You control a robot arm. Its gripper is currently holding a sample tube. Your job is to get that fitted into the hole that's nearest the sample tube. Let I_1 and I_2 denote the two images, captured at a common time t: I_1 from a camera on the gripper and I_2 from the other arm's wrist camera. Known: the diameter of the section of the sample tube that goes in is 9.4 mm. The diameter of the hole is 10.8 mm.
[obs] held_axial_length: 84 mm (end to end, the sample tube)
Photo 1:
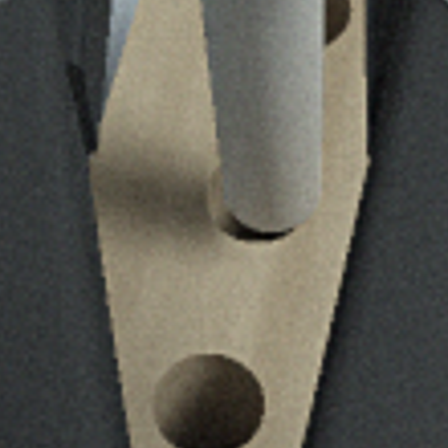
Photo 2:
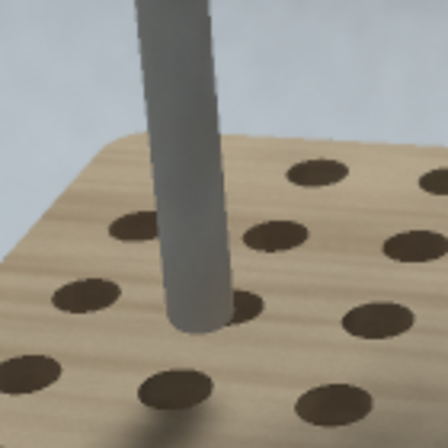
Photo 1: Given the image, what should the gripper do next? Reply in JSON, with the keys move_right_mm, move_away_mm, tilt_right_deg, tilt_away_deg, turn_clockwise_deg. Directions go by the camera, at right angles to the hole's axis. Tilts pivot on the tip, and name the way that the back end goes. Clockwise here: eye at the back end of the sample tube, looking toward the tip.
{"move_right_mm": -1.4, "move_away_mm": 4.6, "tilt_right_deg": 1, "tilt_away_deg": 1, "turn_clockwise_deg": 0}
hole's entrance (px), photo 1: (258, 195)
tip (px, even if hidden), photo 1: (272, 191)
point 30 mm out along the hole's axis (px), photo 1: (253, 46)
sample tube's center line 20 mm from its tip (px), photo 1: (267, 94)
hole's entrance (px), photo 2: (175, 389)
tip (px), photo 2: (201, 318)
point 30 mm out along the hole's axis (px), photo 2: (150, 197)
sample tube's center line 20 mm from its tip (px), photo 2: (189, 189)
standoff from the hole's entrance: 10.5 mm
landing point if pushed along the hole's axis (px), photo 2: (208, 382)
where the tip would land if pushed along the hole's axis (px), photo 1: (273, 235)
